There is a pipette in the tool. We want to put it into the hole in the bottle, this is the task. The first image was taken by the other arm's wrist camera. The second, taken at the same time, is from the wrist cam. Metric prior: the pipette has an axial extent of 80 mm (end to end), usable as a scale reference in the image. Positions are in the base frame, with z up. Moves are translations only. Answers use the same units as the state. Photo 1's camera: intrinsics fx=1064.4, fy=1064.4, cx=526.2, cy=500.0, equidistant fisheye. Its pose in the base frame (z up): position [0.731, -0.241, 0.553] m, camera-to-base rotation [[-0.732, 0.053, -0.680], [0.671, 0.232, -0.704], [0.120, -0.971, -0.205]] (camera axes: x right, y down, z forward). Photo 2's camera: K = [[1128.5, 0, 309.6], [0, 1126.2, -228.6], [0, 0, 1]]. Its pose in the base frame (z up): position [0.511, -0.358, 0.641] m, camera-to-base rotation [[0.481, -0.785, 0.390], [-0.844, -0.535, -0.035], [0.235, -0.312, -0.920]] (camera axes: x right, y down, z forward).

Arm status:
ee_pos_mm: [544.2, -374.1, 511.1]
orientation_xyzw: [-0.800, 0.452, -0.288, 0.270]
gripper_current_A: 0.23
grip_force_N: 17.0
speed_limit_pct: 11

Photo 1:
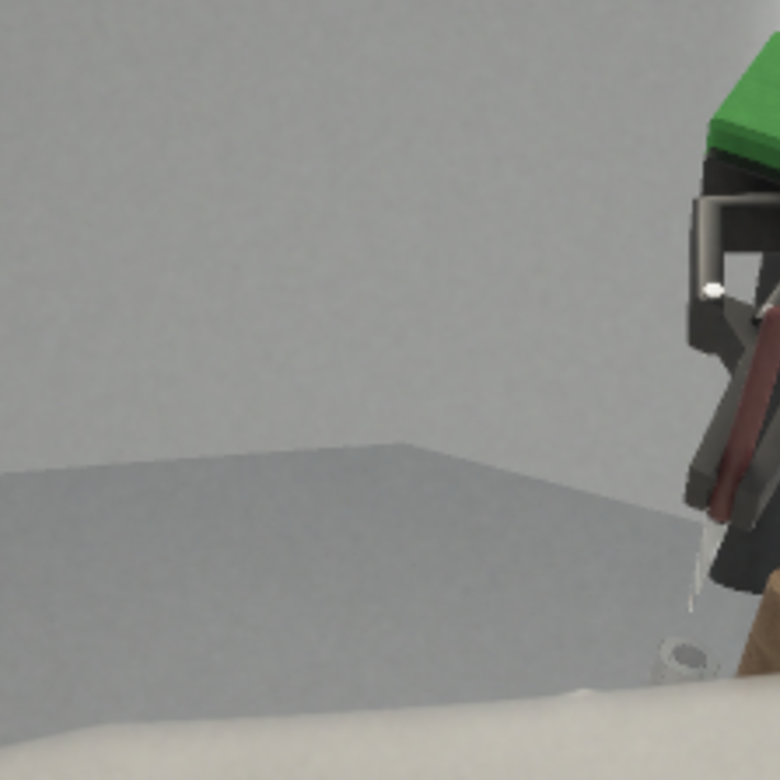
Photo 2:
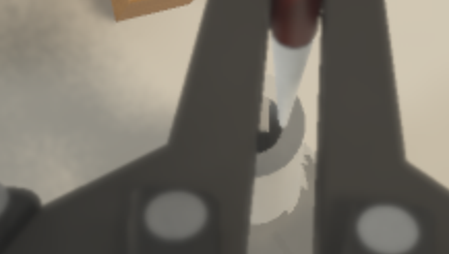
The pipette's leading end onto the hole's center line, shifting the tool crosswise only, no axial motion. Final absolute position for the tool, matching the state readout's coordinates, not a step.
[544.8, -369.1, 509.4]
